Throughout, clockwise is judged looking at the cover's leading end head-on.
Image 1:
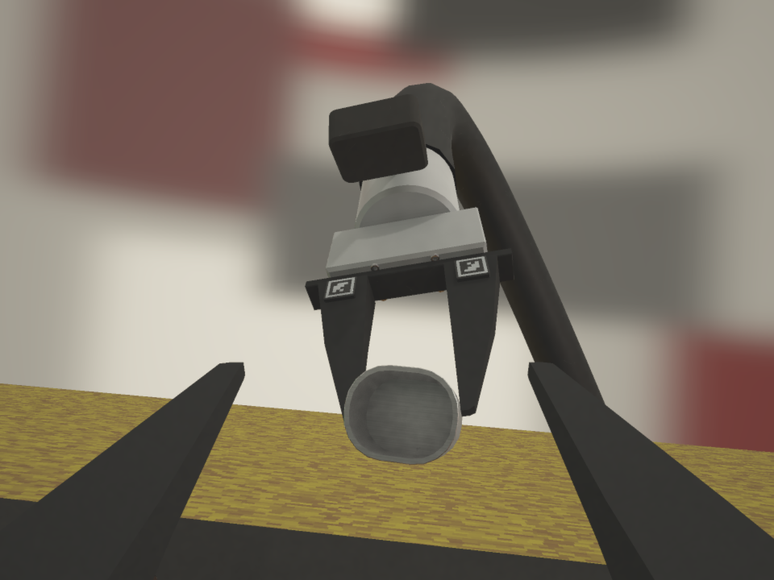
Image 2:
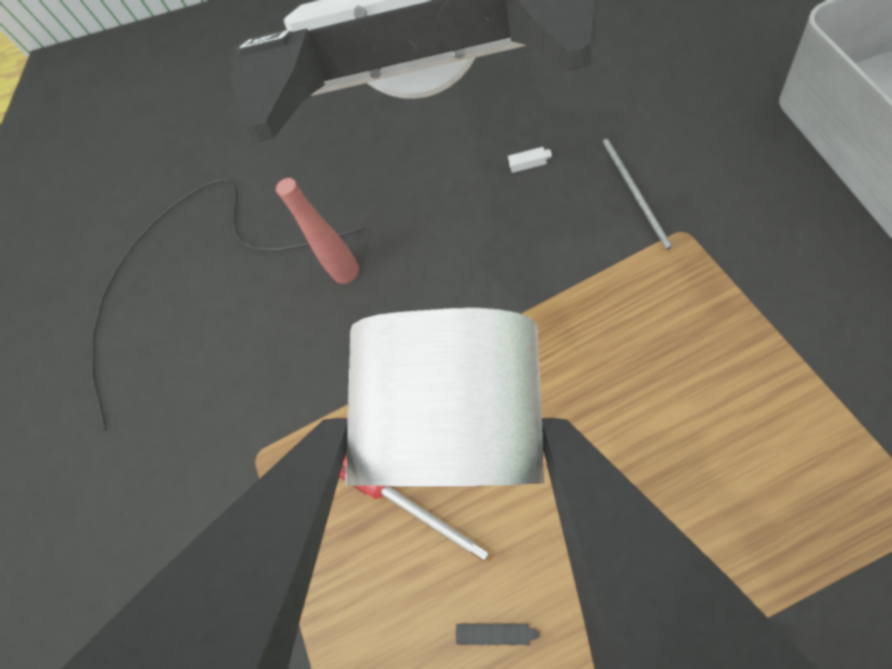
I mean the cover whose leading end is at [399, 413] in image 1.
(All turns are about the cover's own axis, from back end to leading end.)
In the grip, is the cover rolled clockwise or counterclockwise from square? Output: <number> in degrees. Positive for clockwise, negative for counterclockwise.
13
